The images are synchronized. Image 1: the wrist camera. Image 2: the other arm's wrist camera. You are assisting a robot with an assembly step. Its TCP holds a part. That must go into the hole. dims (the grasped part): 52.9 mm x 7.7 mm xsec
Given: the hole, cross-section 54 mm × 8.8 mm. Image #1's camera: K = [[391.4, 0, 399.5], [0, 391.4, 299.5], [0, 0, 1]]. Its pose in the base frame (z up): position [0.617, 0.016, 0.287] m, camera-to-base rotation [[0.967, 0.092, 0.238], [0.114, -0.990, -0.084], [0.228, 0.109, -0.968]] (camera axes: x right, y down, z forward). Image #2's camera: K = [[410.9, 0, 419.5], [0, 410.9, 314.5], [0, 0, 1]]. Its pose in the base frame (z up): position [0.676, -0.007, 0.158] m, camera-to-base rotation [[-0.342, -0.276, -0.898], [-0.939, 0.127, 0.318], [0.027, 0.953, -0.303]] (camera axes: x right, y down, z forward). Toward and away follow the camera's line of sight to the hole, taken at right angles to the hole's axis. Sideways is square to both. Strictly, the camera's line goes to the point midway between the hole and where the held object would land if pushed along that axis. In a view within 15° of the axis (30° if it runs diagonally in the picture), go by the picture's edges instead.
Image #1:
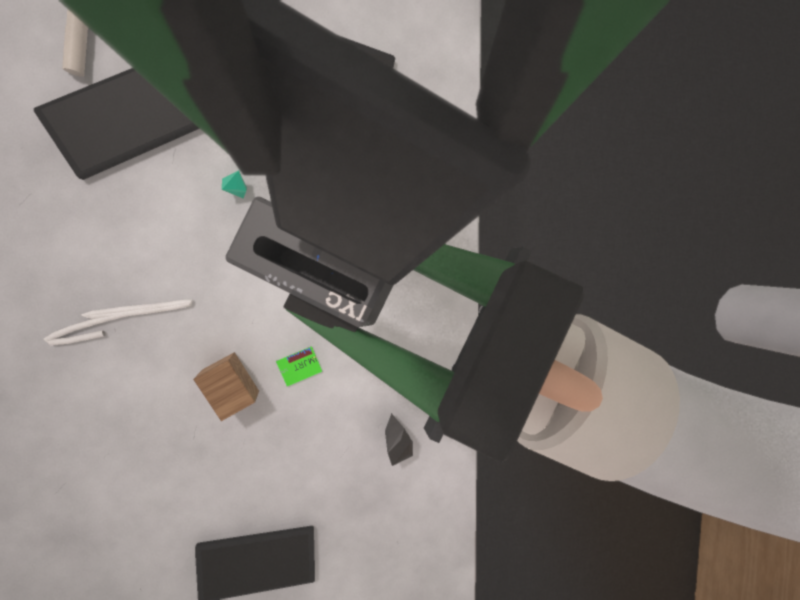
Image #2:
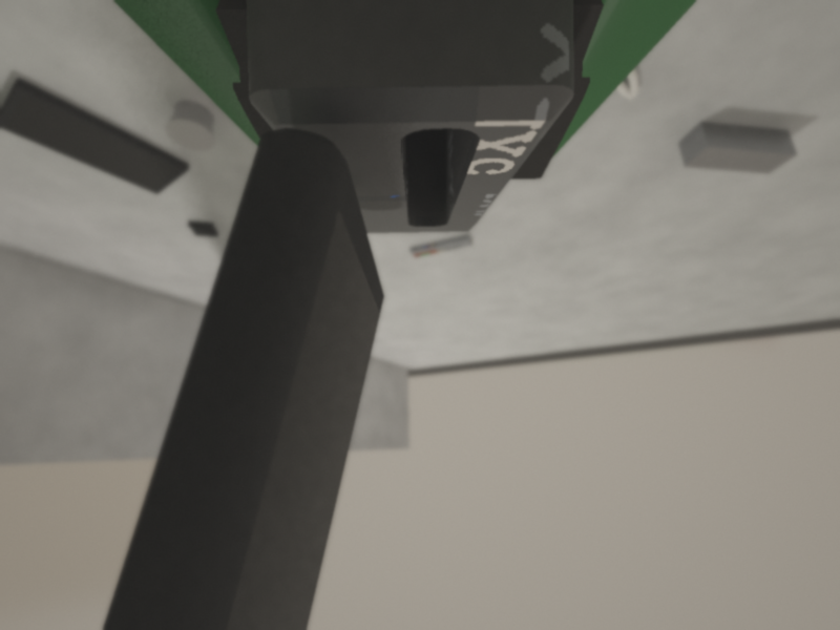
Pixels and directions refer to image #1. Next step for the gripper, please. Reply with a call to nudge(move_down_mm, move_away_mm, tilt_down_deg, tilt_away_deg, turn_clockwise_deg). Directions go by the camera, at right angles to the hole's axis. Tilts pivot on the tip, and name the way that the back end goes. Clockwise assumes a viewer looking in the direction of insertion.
nudge(12.9, 9.6, 14, 13, 1)
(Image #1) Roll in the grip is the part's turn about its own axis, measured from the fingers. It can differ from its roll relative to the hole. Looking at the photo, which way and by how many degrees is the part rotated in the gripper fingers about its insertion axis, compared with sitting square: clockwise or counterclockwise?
clockwise, 27°
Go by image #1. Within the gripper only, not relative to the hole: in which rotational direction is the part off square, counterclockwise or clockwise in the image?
Clockwise
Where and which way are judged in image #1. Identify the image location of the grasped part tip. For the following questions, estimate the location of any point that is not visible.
(339, 249)
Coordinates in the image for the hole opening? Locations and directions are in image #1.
(310, 269)
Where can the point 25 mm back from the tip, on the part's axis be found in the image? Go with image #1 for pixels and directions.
(346, 229)
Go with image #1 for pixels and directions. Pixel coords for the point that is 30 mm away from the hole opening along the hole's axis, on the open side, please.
(284, 259)
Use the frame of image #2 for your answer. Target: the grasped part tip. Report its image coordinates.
(349, 243)
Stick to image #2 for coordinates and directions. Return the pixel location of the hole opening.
(431, 196)
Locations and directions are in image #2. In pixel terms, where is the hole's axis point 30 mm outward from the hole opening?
(435, 374)
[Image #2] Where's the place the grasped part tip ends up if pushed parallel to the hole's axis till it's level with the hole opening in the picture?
(347, 179)
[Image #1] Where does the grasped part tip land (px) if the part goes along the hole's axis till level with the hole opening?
(344, 253)
